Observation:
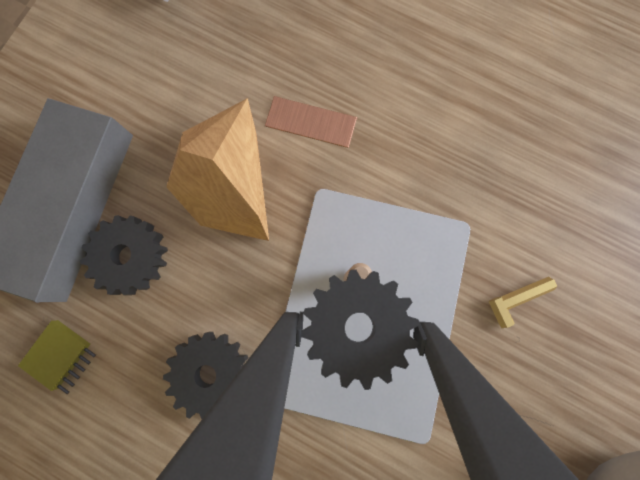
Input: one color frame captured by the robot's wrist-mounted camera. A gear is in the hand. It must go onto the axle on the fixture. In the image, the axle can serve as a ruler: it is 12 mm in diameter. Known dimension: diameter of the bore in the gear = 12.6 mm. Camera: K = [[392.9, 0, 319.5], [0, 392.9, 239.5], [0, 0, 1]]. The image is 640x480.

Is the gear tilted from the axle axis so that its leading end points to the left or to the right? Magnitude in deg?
0°
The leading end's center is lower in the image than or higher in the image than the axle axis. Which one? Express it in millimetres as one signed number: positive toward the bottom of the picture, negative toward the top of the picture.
+23.7
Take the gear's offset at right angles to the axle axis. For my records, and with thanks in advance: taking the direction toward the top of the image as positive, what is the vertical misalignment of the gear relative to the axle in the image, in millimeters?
-23.7 mm
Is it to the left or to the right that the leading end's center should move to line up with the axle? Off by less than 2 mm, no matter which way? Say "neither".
Right
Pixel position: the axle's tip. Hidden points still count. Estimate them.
[360, 274]
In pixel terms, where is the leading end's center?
[357, 326]
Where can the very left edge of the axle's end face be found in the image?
[352, 274]
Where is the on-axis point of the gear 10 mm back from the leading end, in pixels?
[360, 328]
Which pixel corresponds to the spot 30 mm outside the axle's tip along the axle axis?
[367, 270]
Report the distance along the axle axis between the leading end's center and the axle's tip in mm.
Hard to tell from nearly end-on: about 1 to 22 mm. A look from the side would settle it.
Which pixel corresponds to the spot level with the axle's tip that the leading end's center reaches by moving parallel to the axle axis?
[354, 323]
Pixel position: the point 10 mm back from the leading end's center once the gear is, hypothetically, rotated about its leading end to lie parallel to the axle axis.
[360, 328]
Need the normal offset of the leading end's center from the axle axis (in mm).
24.0 mm
